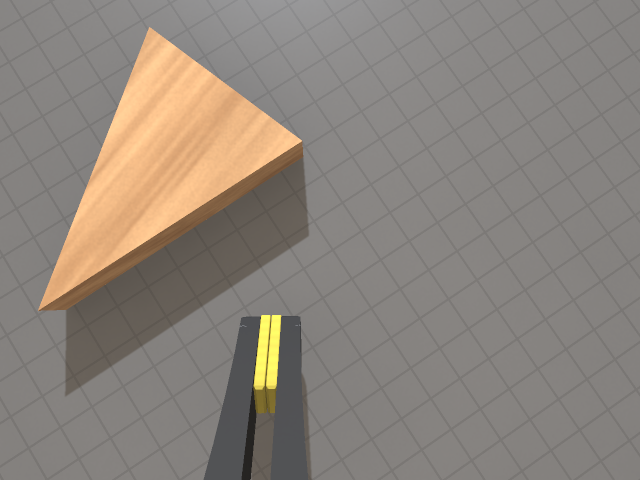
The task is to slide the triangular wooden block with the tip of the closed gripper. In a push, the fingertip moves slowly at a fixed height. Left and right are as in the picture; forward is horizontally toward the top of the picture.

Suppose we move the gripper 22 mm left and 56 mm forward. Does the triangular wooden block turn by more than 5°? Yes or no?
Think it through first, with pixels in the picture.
The push goes from [272, 326] to [181, 89].
In the picture, it goes mostly up.
The center of mass is at [172, 163].
The push's line passes right of the center of mass.
Pushing up, right of the center of mass, turns it counterclockwise.
Answer: Yes
